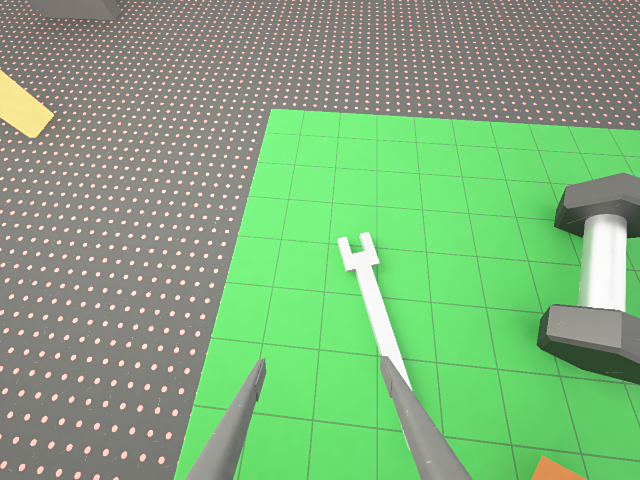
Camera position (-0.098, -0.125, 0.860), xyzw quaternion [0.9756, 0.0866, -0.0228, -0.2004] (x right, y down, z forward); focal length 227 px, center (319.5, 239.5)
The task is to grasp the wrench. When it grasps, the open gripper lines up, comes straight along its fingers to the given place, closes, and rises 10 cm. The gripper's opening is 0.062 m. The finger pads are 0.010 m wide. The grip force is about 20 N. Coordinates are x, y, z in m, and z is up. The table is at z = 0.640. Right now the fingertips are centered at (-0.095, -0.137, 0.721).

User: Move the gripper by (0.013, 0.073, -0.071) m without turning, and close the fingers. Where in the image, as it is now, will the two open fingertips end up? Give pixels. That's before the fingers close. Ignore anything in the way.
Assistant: (316, 273) and (381, 271)

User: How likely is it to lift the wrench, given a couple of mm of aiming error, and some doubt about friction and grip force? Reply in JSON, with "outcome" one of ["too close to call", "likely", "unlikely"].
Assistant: {"outcome": "unlikely"}

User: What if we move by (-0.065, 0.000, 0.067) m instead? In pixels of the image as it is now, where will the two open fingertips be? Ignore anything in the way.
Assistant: (1, 345) and (212, 339)

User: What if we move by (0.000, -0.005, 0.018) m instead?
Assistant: (254, 380) and (388, 376)

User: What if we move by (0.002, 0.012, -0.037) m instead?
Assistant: (284, 341) and (371, 338)

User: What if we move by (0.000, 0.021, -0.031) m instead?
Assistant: (283, 327) and (372, 324)
